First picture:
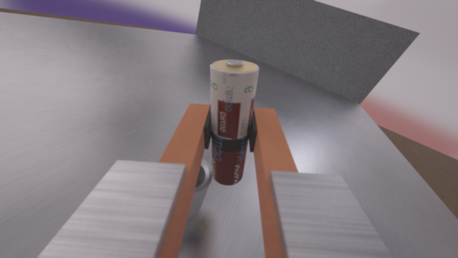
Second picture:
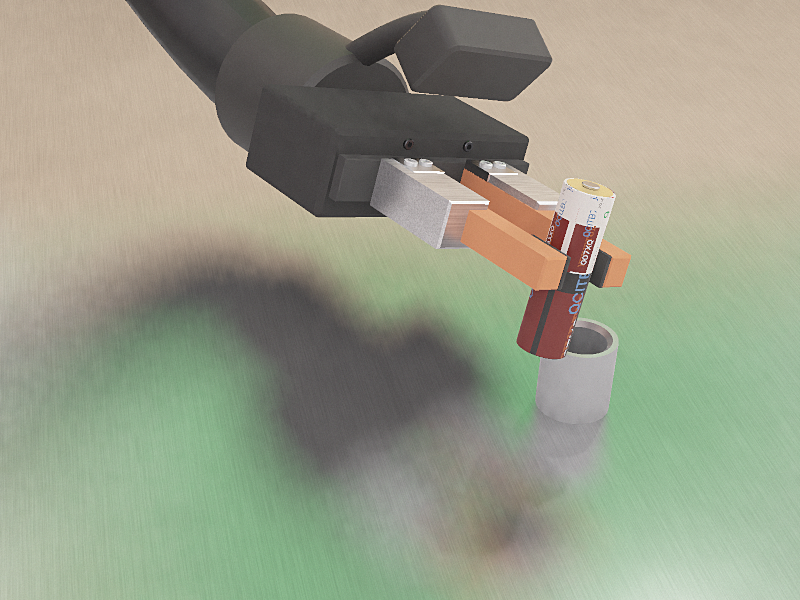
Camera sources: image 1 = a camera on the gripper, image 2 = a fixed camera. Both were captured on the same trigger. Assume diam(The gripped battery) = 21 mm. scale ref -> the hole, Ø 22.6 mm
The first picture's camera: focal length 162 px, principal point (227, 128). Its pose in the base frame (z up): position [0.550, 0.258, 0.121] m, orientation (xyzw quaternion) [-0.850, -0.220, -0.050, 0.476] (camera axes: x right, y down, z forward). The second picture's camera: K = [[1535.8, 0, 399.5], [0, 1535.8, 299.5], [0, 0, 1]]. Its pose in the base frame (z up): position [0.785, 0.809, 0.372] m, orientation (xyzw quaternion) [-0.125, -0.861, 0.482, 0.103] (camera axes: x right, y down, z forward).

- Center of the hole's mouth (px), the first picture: (189, 171)
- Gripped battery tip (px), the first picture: (227, 172)
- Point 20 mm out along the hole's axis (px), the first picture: (195, 149)
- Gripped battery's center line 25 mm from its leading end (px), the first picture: (229, 144)
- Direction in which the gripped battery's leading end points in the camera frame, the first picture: [-0.04, 0.81, 0.58]
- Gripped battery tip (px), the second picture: (540, 348)
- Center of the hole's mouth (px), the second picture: (581, 337)
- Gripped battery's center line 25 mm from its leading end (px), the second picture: (558, 292)
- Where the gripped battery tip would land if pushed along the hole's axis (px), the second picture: (539, 357)
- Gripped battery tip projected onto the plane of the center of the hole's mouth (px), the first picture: (225, 176)

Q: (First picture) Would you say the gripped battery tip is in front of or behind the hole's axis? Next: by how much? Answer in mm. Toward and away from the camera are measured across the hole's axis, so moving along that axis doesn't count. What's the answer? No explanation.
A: 6.1 mm behind

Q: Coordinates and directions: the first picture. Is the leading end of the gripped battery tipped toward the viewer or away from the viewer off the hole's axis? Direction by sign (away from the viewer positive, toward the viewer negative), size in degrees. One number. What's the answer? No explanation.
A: +3.6

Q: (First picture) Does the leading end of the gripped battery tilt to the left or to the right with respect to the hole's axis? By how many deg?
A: 14.2° right

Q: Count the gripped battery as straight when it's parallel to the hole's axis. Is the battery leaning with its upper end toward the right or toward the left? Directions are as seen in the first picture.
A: Its upper end is leaning toward the left.

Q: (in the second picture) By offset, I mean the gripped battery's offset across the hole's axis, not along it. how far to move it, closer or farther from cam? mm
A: farther, 19.6 mm

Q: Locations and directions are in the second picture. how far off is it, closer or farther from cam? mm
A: closer, 19.6 mm
